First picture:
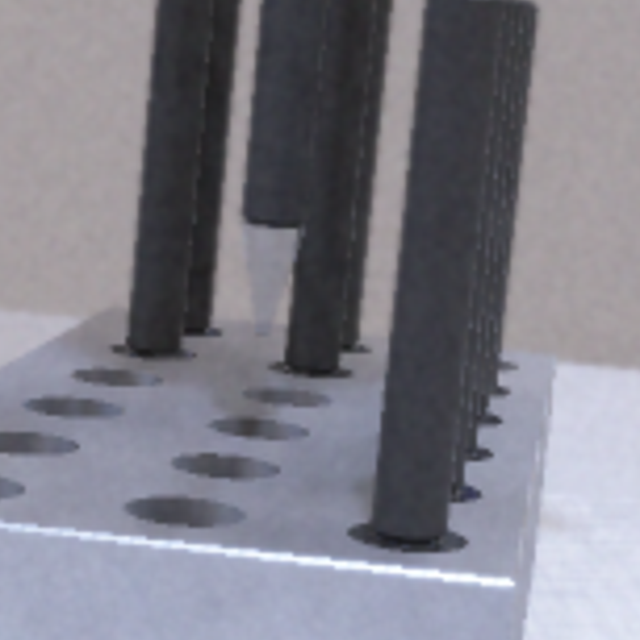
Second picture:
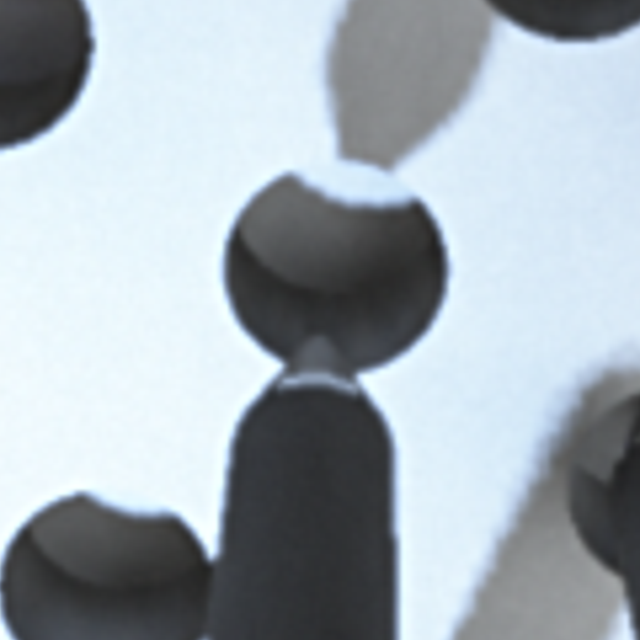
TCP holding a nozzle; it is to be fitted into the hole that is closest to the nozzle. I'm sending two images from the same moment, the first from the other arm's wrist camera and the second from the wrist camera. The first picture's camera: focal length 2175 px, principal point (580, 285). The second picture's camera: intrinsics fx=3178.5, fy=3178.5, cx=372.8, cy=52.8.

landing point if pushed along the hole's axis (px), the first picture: (253, 428)
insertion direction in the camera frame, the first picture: [-0.11, 0.99, 0.12]
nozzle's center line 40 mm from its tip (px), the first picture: (290, 46)
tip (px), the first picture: (262, 333)
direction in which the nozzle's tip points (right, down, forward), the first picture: [-0.11, 0.99, 0.12]
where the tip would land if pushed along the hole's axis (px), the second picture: (321, 271)
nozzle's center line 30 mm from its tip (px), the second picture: (306, 571)
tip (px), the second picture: (318, 349)
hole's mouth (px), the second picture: (335, 270)
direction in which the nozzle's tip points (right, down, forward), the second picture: [0.00, -0.27, 0.96]
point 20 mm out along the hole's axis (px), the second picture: (331, 390)
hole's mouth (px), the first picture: (258, 428)
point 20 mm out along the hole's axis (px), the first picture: (272, 287)

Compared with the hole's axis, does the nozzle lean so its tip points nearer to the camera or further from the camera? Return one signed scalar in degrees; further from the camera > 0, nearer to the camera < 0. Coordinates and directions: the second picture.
0.0

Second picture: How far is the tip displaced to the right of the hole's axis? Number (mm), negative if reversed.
-0.8

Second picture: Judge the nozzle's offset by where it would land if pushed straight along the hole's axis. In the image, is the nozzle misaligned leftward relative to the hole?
Yes
